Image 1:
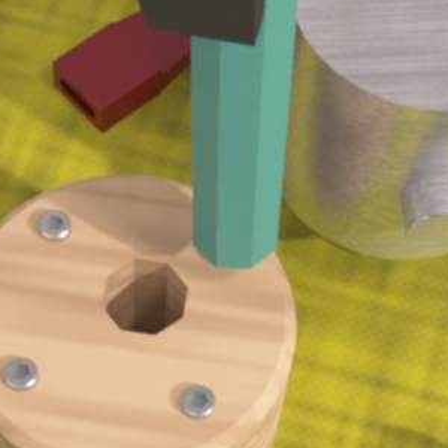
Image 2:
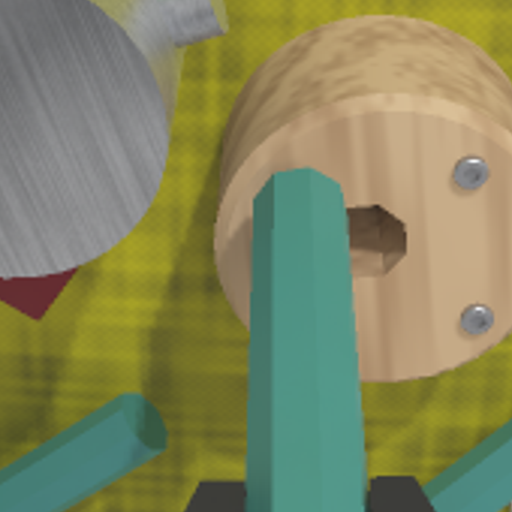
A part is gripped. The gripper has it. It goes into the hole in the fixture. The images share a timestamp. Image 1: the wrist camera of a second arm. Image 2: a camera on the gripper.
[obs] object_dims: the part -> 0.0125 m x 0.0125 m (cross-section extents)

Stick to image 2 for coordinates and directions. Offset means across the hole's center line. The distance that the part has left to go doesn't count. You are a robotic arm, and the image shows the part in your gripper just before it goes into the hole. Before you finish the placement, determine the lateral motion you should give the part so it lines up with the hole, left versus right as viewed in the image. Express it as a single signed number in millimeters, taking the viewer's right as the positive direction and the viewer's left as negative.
+9.0 mm
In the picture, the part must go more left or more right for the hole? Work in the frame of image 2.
More right
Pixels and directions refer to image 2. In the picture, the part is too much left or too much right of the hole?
Too much left
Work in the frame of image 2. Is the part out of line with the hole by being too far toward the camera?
Yes
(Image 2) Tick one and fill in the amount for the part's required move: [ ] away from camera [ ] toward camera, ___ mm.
Away from camera, 12.0 mm
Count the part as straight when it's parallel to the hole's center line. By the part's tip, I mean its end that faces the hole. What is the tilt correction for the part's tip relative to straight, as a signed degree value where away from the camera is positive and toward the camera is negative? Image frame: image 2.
+3°
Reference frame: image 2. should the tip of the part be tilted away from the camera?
yes
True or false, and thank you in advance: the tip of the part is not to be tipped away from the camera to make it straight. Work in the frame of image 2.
False
